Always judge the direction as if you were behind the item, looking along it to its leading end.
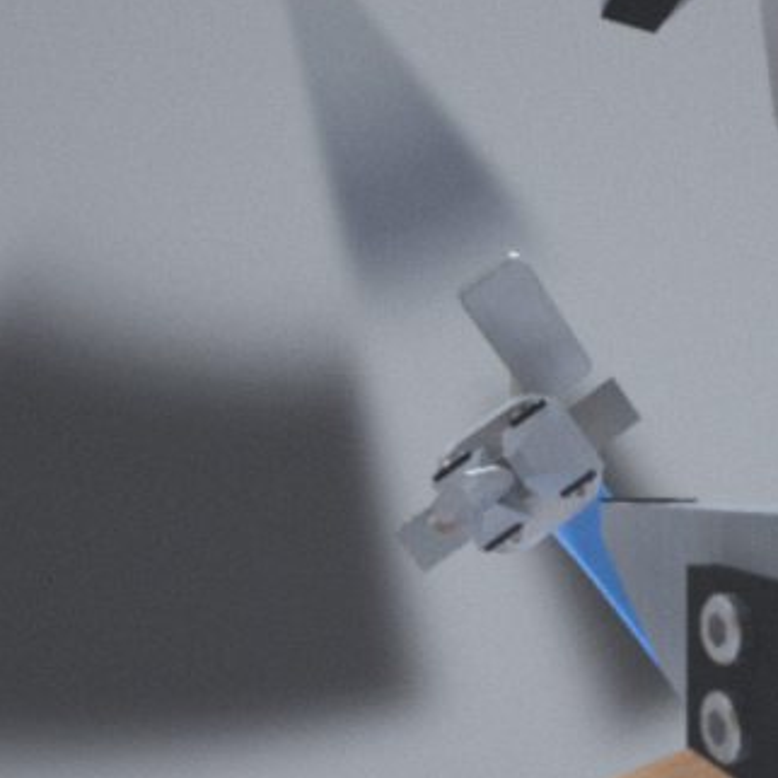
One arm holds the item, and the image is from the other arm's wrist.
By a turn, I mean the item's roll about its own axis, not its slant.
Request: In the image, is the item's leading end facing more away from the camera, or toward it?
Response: toward

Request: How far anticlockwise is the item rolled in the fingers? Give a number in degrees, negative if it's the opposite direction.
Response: -17.1
